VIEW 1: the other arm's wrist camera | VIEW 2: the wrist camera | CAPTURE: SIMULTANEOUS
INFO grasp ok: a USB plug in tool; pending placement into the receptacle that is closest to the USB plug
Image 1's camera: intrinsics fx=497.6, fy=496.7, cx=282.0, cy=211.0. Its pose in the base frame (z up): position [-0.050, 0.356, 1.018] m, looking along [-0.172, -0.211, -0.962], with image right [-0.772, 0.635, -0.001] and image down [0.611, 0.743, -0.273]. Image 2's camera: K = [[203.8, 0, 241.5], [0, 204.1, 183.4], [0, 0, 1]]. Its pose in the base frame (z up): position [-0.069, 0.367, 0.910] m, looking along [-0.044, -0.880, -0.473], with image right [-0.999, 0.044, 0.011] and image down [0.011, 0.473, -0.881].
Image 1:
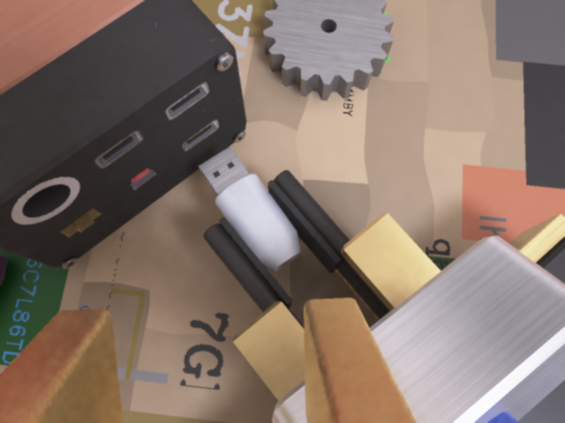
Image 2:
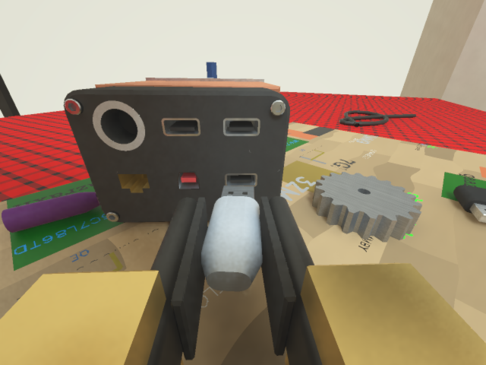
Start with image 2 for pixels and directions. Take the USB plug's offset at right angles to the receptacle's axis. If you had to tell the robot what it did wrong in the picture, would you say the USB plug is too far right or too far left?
I'd say it's too far left.
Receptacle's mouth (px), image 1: (200, 135)
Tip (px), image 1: (214, 158)
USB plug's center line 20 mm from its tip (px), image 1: (249, 207)
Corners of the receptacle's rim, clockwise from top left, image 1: (183, 143), (215, 120), (217, 127), (186, 150)
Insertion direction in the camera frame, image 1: [-0.64, -0.74, 0.21]
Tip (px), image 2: (238, 190)
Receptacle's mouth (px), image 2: (241, 180)
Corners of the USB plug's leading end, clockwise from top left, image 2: (223, 185), (253, 186), (253, 195), (224, 194)
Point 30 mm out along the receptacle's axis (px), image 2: (245, 224)
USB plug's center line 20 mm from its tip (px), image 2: (235, 222)
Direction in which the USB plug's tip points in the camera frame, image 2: [0.04, -0.47, 0.88]
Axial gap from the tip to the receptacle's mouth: 9 mm
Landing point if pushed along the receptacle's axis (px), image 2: (238, 179)
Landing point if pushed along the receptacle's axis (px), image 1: (197, 137)
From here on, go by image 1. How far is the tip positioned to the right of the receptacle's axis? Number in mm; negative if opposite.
-1
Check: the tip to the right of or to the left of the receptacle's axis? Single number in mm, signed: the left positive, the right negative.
1
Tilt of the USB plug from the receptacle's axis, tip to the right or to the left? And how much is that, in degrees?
5 deg right
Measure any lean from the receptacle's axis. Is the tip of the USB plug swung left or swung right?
It's swung right.
